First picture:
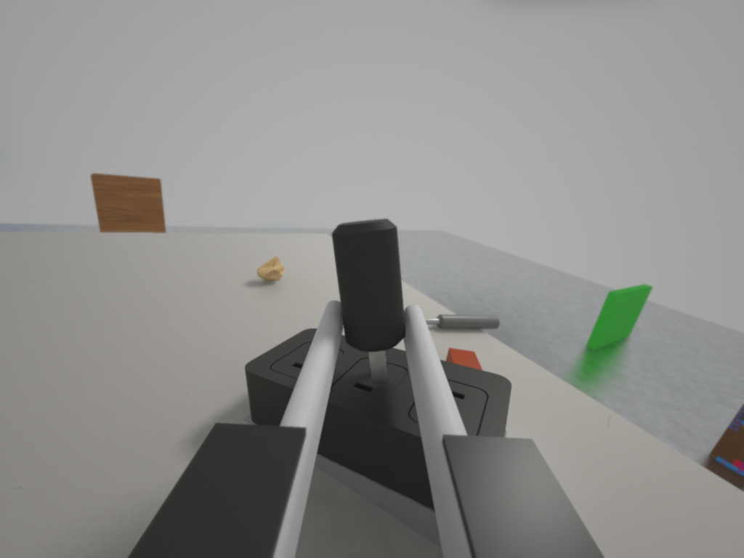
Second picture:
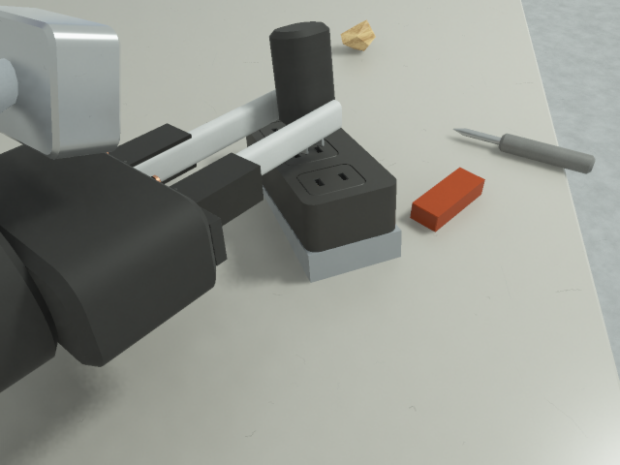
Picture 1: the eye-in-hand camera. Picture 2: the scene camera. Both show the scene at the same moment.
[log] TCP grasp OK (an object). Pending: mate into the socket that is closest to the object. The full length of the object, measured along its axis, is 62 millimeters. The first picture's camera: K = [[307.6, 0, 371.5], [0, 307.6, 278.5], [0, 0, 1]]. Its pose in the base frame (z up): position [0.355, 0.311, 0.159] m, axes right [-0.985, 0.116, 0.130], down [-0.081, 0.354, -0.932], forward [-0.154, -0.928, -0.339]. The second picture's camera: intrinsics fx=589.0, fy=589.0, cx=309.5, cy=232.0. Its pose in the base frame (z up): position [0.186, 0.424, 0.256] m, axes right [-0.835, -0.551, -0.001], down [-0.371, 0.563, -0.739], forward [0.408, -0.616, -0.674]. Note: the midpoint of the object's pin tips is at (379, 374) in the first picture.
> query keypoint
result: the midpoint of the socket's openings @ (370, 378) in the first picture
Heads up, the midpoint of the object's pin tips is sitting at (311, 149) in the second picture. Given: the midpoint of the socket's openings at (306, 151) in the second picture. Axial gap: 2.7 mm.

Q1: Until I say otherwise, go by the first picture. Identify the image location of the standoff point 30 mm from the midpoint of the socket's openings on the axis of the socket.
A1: (370, 311)
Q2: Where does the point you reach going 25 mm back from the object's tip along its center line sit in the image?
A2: (373, 317)
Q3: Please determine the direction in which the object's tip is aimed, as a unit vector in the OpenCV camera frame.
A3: [0.10, 0.97, 0.22]
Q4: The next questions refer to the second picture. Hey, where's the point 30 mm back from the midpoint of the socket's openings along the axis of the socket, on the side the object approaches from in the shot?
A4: (303, 98)
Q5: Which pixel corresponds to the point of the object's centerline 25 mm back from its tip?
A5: (306, 103)
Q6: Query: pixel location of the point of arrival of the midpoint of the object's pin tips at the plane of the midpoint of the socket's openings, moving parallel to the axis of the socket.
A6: (311, 154)
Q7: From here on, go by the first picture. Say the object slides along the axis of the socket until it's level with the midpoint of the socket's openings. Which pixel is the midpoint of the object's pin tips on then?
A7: (379, 379)
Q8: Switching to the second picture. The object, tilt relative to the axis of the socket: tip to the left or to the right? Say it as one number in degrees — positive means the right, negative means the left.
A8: +2
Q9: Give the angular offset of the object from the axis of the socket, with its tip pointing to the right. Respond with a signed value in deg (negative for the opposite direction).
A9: +2
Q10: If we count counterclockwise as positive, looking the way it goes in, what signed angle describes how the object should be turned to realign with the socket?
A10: -28°
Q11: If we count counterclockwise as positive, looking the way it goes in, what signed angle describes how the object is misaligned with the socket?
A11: 28°
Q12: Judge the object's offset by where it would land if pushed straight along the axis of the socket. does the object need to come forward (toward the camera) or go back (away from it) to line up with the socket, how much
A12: back, 3.0 mm
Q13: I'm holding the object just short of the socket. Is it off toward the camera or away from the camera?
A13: It's off toward the camera.
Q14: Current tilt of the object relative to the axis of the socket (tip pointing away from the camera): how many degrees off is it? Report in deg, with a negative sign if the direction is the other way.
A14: -6
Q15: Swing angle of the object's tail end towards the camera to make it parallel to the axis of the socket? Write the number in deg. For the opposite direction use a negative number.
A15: +6
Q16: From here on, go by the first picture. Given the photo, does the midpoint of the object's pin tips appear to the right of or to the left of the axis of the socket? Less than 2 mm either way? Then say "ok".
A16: right
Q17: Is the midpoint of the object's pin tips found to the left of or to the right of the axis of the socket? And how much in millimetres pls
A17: 3.7 mm right
